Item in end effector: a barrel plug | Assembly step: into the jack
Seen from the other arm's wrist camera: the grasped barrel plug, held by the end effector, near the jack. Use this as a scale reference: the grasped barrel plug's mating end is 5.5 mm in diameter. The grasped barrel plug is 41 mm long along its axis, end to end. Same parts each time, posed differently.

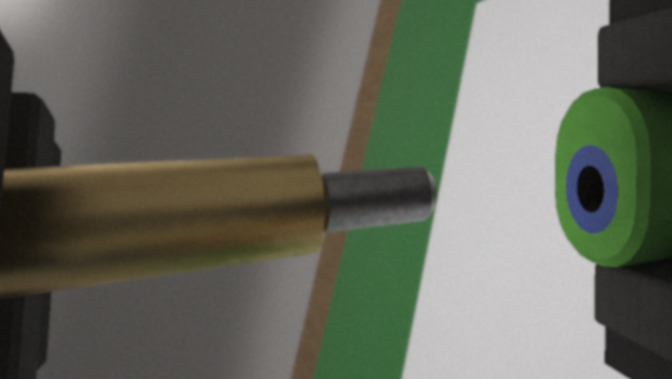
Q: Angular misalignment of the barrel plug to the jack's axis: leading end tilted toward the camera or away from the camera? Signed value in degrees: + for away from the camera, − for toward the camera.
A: 1

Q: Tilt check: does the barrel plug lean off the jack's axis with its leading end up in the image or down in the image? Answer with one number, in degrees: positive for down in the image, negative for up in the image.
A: -2
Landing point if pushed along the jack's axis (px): (583,184)

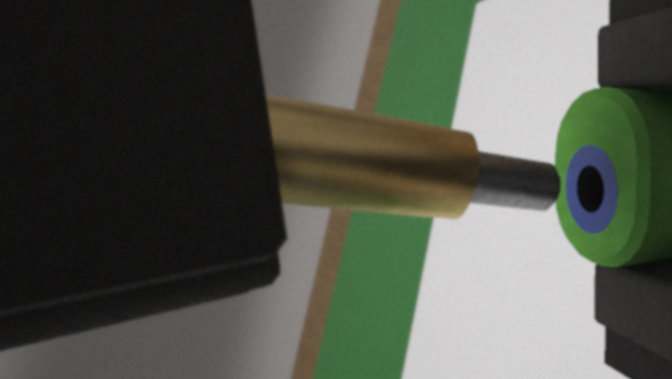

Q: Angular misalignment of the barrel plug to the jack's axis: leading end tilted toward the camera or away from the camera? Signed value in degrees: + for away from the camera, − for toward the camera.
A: -1

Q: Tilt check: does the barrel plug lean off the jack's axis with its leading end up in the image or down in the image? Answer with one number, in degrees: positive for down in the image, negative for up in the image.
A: 9
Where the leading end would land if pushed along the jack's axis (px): (597,185)

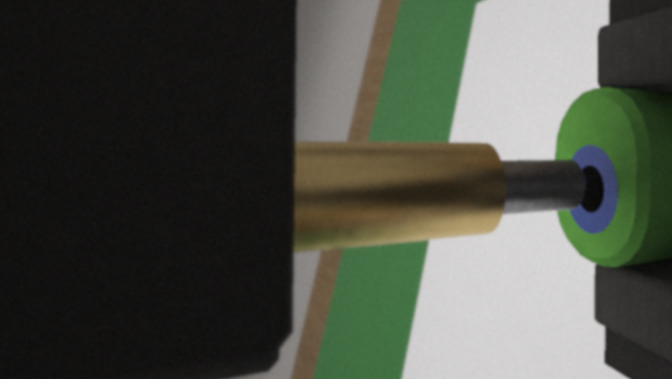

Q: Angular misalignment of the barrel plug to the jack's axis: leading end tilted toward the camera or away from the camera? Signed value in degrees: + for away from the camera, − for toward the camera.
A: 0

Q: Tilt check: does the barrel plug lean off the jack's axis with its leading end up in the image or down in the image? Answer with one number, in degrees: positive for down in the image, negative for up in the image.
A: 0
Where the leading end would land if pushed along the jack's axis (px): (611,182)

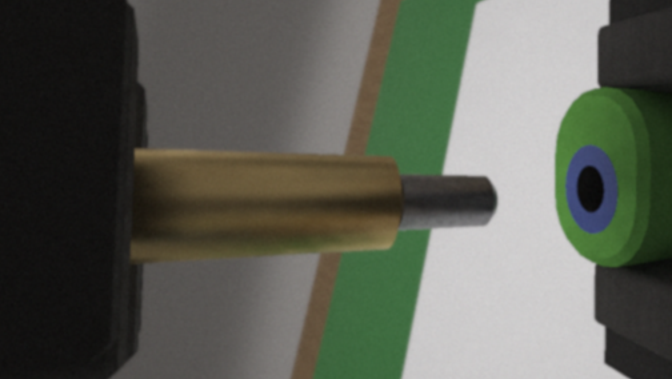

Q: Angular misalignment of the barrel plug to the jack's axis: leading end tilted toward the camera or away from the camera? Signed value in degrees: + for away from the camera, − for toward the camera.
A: 0

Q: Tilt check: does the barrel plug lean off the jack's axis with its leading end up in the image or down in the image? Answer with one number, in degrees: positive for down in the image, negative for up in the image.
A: 3
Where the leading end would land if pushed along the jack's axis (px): (585,194)

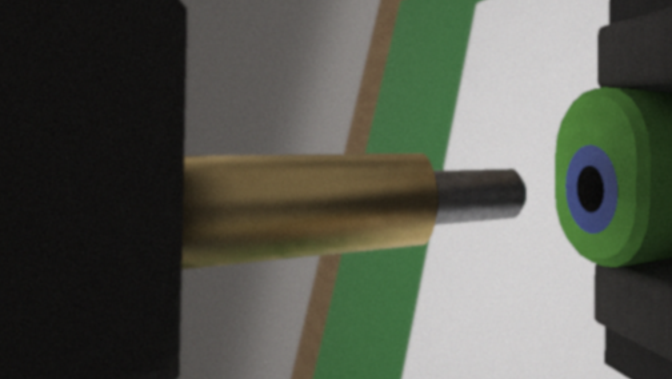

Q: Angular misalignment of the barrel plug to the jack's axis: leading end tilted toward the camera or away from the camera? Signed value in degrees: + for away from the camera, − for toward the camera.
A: 0

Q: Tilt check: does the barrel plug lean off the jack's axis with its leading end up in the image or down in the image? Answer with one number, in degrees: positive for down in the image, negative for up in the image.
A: 0
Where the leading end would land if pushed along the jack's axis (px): (590,188)

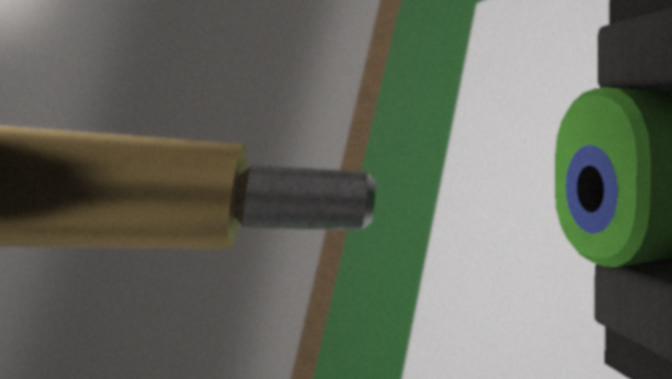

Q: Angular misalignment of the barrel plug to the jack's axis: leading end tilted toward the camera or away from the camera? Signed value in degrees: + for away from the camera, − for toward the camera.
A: -10

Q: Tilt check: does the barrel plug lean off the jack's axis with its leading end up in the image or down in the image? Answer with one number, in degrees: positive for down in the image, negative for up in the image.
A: 6
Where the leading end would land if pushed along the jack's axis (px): (589,189)

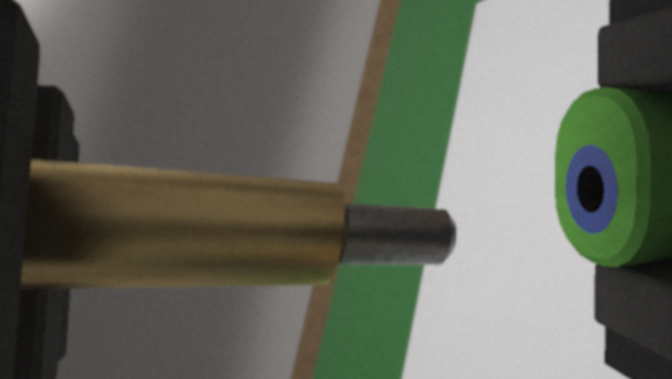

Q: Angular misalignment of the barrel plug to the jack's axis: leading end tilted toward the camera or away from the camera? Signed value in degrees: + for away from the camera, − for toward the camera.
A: -1

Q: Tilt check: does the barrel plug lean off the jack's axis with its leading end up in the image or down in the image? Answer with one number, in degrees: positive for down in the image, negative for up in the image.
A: 7
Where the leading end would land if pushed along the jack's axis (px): (595,222)

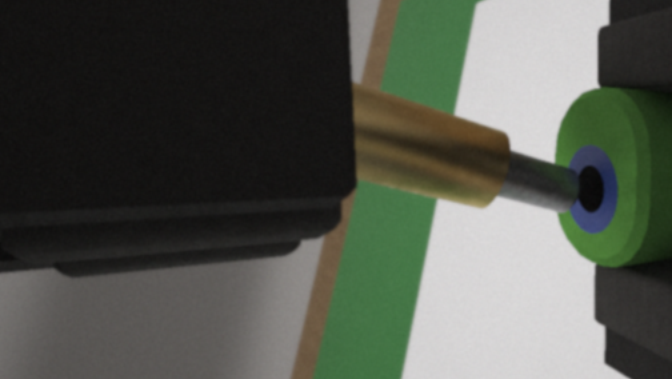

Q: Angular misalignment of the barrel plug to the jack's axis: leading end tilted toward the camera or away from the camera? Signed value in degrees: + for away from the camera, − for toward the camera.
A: -1

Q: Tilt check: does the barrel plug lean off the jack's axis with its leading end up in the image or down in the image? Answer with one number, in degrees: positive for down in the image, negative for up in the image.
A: 16
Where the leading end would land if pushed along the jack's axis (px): (582,191)
